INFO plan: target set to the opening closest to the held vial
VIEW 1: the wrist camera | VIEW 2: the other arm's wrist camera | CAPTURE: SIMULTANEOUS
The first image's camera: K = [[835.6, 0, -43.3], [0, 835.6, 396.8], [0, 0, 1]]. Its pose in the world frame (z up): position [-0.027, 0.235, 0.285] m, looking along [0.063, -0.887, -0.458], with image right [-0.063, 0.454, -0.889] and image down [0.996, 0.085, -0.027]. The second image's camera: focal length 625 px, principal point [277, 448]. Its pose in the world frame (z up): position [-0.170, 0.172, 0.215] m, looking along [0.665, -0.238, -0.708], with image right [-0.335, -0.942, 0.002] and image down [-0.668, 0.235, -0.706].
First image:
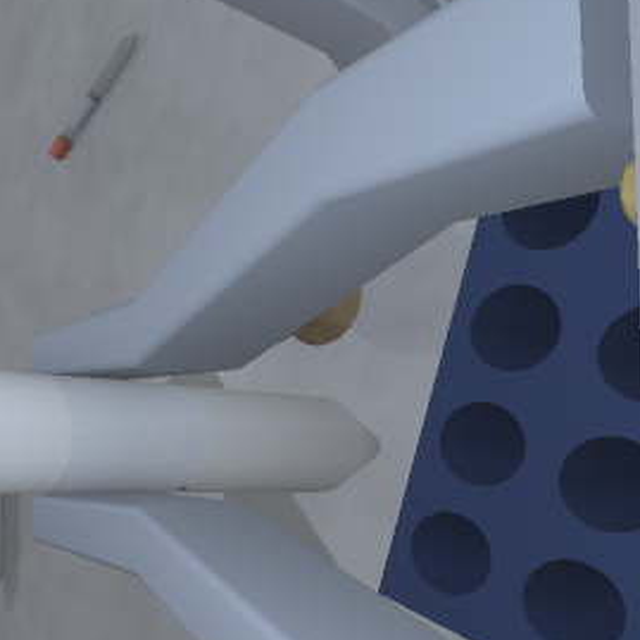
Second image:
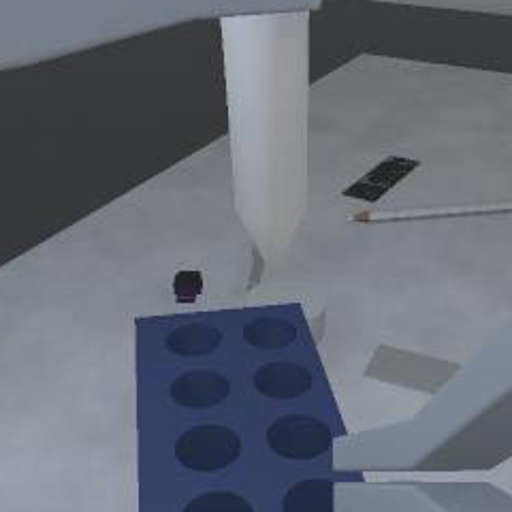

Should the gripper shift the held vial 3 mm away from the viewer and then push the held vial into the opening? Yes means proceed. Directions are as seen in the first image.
No. Swing the held vial's rear end 3° away from the viewer, pivoting on its tip. Then make that move, and slide it straight in.
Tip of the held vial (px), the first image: [370, 446]
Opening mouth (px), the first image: [480, 444]
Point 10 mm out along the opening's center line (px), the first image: [455, 443]
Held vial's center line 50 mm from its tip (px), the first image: [202, 439]
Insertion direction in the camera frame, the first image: [0.89, 0.03, 0.46]
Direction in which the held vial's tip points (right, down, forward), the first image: [0.87, 0.05, 0.50]
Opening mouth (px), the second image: [283, 379]
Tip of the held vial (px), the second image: [273, 261]
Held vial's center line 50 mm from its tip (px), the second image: [266, 70]
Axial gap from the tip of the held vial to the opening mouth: 45 mm
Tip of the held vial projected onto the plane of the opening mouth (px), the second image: [273, 381]
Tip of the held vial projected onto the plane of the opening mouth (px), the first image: [495, 446]

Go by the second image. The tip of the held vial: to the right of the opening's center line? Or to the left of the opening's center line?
Left
